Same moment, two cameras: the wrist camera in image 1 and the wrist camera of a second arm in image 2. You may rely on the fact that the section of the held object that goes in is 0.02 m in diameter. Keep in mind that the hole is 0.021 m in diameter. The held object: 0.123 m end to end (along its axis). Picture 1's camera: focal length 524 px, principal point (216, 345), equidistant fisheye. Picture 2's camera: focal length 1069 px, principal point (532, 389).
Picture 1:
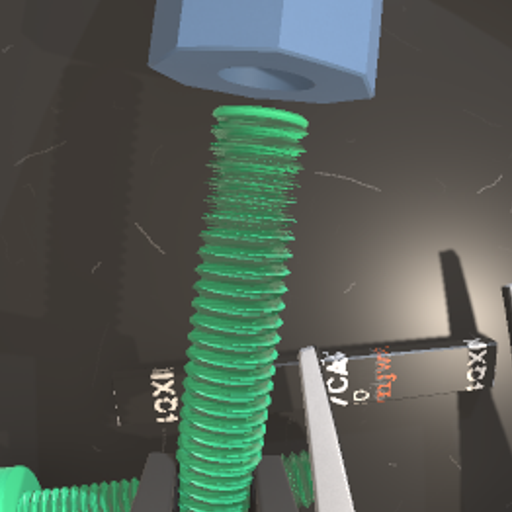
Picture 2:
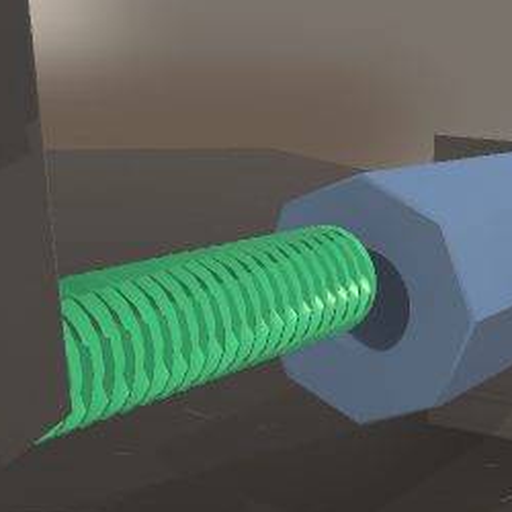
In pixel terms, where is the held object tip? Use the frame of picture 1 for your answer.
(261, 114)
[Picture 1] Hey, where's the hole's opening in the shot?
(266, 79)
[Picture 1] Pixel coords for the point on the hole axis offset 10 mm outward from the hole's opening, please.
(261, 123)
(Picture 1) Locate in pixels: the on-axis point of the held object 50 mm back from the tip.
(232, 350)
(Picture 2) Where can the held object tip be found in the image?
(332, 277)
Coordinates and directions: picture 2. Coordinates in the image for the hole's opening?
(362, 301)
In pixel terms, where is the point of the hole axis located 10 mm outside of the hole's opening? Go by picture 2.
(332, 311)
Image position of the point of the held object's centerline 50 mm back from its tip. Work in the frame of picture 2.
(133, 334)
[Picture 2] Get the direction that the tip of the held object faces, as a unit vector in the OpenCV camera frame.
[0.40, -0.25, 0.88]
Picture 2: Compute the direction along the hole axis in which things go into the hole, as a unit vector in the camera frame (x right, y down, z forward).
[0.40, -0.25, 0.88]
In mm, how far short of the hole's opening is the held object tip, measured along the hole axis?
8.8 mm
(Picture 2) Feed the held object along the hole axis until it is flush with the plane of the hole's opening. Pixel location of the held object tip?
(358, 270)
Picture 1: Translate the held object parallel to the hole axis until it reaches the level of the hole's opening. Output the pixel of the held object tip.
(265, 73)
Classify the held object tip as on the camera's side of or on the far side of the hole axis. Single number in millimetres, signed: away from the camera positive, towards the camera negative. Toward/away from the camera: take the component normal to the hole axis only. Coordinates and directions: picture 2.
-1.5
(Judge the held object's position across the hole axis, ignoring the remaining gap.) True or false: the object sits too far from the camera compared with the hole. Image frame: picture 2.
False
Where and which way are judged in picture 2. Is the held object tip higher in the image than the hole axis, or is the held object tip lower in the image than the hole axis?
higher
